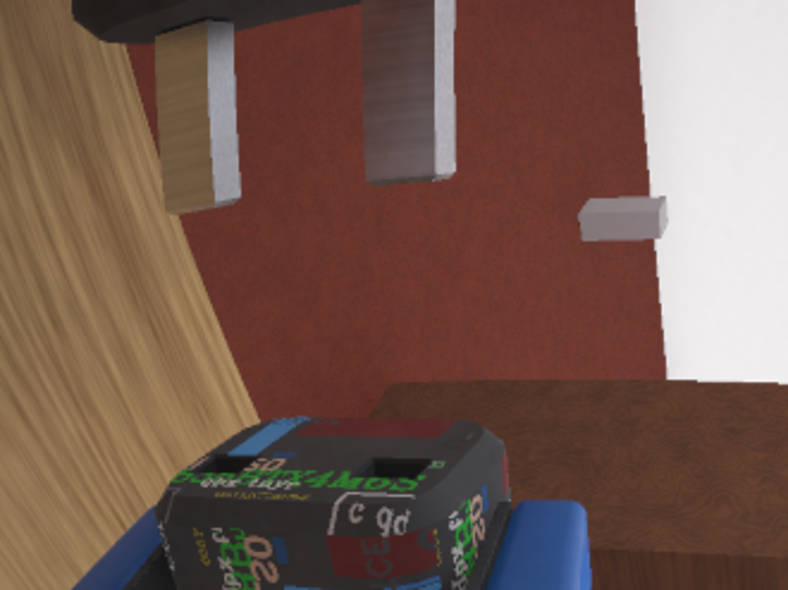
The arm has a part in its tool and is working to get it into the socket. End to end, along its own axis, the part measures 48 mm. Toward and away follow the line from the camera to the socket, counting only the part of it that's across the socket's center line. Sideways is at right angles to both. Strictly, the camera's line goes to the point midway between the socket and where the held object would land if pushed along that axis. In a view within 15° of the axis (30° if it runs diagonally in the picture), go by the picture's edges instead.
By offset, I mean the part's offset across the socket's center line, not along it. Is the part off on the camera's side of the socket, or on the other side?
the camera's side

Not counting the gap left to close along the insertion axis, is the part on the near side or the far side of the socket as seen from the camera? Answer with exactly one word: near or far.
near

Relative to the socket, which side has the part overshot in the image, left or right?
Right

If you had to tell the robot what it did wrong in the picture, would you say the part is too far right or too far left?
I'd say it's too far right.

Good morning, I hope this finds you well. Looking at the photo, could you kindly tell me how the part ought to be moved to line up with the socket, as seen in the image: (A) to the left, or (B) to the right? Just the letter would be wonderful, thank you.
A
